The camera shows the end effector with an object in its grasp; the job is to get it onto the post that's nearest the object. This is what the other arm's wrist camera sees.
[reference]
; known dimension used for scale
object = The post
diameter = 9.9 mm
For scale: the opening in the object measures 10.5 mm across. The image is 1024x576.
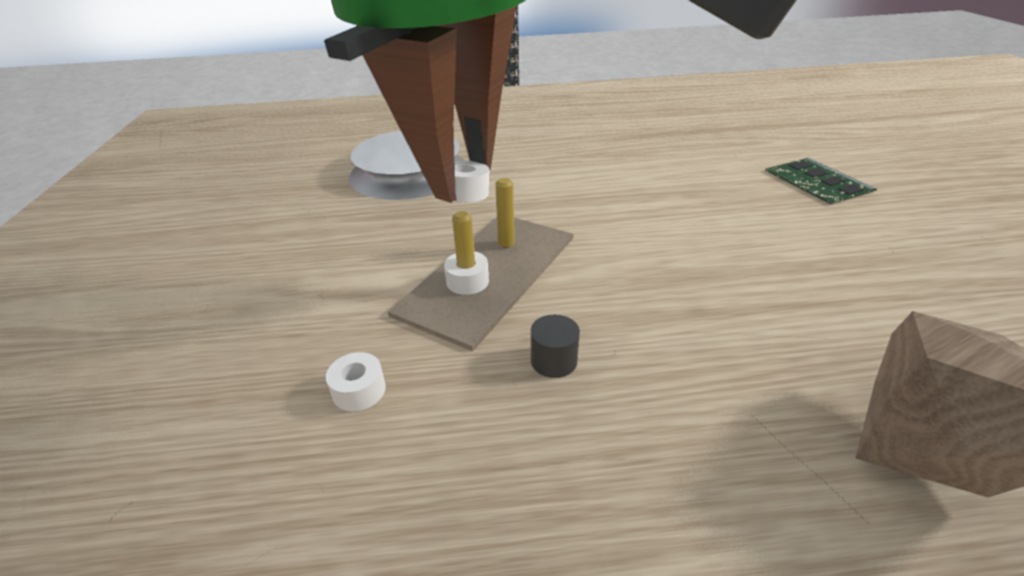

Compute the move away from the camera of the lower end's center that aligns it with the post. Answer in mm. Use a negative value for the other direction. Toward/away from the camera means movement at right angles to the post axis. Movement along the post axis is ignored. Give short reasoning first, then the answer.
Lower end at [464, 193], post at [461, 214]
Gap along the axis ≈ 11.7 mm
Pushed straight on, it lands at [466, 215]
Its miss has a component of 1.5 px toward the camera
Scale that way ≈ 1.02 px/mm
Offset = 1.5 / 1.02 = 1.5 mm
Final answer: 1.5
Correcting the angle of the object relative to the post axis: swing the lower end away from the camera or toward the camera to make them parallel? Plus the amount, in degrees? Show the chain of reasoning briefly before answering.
Lower end at [464, 193]
10 mm back along its center line: [464, 173]
If it were straight, that would be at [462, 174]
The difference has a component of 1.0 px away from the camera
At about 0.95 px/mm, that's 1.0 / 0.95 = 1.1 mm
Its rear end leans asin(1.1 / 10) = 6° that way, so its lower end points toward the camera
Final answer: Away, 6°
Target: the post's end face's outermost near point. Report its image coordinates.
[461, 217]
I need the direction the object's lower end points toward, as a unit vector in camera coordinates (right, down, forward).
[-0.05, 0.85, 0.52]
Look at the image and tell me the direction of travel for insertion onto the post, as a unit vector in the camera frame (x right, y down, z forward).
[0.03, 0.79, 0.62]
